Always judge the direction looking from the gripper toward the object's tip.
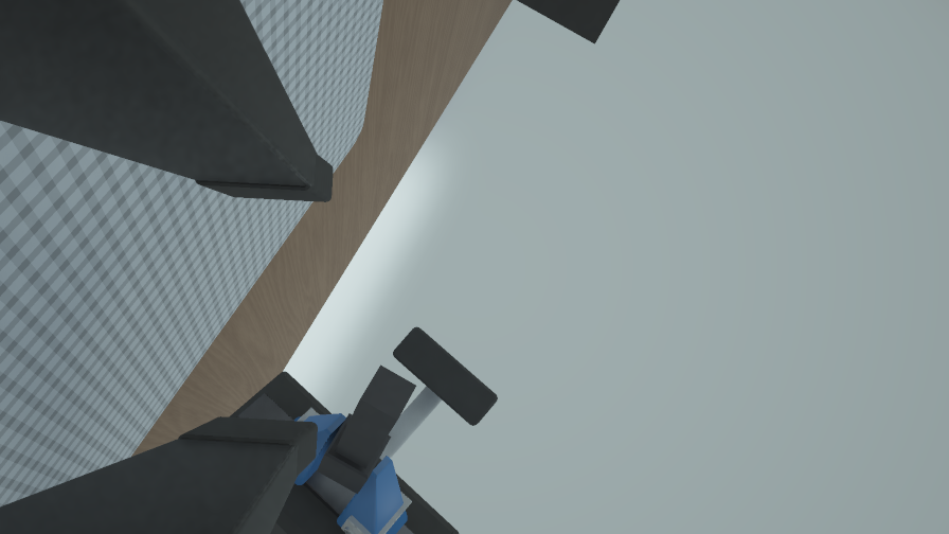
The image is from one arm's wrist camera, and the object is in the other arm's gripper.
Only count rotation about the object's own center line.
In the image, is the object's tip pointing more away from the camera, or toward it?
Toward

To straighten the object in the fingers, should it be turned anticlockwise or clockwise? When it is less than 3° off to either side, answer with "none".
Anticlockwise
